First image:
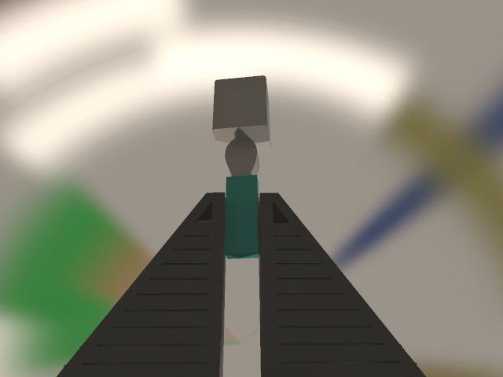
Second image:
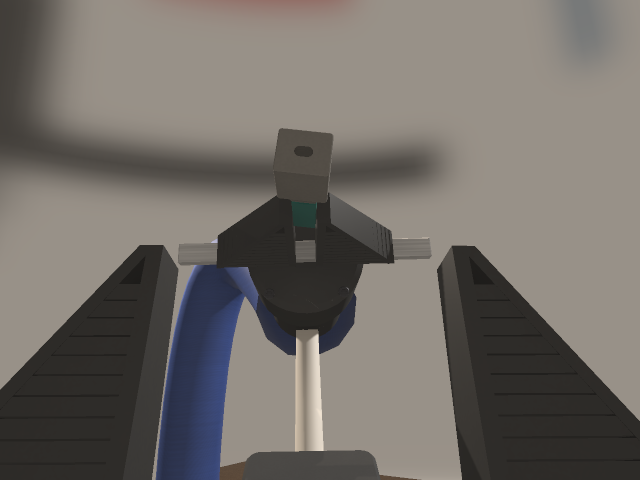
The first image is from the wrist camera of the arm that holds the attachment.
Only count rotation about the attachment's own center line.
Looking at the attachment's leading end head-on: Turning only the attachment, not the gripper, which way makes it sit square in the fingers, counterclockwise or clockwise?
counterclockwise

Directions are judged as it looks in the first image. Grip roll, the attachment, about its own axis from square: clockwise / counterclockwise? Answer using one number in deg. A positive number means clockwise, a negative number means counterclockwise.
-8

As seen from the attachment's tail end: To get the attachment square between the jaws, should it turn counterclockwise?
no

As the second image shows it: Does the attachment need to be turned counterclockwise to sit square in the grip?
yes
